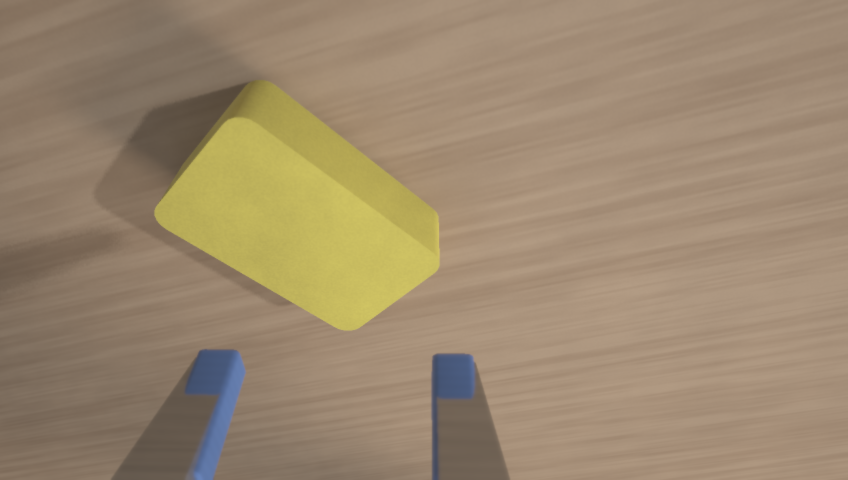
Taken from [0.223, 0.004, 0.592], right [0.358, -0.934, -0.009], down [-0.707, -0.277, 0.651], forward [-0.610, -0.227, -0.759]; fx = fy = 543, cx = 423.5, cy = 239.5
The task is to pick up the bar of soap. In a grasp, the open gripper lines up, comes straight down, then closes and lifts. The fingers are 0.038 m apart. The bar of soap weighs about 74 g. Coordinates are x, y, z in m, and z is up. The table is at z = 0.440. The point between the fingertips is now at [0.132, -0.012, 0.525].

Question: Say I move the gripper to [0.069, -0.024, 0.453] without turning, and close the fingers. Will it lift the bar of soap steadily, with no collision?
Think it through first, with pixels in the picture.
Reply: Open fingertips: [298, 308] and [398, 310]
Their height above the table: 0.013 m
Way in: clear.
The fingers overlap it by 0.010 m from their tips.
They meet a corner or a slope.
That's too steep for friction to hold.
Answer: No

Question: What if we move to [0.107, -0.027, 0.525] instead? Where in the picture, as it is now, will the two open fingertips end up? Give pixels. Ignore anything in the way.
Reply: [293, 436] and [454, 439]

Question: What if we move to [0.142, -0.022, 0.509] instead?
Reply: [314, 287] and [489, 290]

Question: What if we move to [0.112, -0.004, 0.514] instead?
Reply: [207, 364] and [367, 366]

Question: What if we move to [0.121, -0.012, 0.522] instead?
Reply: [238, 380] and [413, 383]

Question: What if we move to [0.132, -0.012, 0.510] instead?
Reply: [261, 305] and [431, 308]

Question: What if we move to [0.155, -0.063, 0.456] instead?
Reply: [492, 162] and [621, 165]

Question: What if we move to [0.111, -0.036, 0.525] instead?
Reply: [330, 435] and [491, 438]

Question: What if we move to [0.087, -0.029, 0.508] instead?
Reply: [294, 418] and [428, 420]
